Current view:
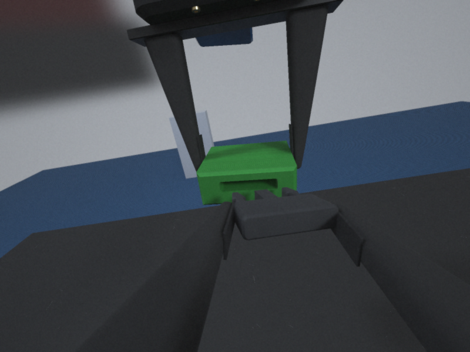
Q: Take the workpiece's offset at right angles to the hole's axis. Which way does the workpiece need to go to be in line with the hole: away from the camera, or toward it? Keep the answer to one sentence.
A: It needs to go away from the camera.
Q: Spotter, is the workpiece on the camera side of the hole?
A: Yes
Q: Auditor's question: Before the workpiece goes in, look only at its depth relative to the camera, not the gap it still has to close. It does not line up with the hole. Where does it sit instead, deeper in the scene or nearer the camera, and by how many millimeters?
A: Nearer the camera, 1.8 mm
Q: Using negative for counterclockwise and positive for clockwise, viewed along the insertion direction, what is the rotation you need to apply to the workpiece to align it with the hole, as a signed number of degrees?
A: -4°
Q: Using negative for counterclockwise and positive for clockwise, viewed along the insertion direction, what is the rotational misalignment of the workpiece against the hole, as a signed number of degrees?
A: +4°
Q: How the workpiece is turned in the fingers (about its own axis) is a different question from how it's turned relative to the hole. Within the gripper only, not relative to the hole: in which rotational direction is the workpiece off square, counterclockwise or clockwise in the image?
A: Counterclockwise
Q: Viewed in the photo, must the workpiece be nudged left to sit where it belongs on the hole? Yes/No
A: Yes
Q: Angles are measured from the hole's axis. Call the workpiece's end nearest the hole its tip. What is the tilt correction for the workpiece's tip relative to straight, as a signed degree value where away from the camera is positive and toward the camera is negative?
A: -16°
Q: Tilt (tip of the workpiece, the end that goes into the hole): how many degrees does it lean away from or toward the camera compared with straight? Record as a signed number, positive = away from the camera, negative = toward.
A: 16°
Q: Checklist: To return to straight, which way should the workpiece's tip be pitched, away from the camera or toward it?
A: The tip should be pitched 16° toward the camera.
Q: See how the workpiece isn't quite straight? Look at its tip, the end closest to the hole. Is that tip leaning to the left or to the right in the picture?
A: Left
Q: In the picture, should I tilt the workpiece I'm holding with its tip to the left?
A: No
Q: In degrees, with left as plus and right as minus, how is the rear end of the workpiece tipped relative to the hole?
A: -16°
